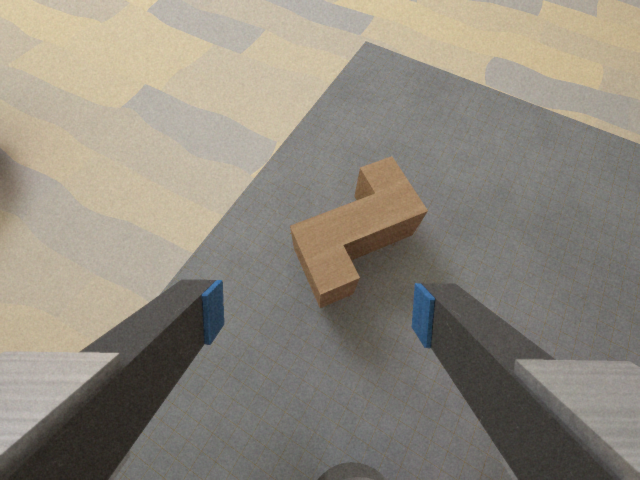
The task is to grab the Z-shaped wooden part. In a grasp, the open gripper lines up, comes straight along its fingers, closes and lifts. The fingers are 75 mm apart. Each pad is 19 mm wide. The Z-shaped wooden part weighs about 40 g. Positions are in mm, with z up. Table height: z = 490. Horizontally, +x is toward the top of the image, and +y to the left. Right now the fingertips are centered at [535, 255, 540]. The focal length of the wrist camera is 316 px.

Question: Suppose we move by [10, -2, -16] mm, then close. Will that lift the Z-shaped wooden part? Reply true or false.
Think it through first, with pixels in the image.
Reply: Open fingertips: [240, 289] and [405, 291]
Their height above the table: 35 mm
Way in: clear.
Between the pads: nothing. They close 4 mm short of it.
Answer: false
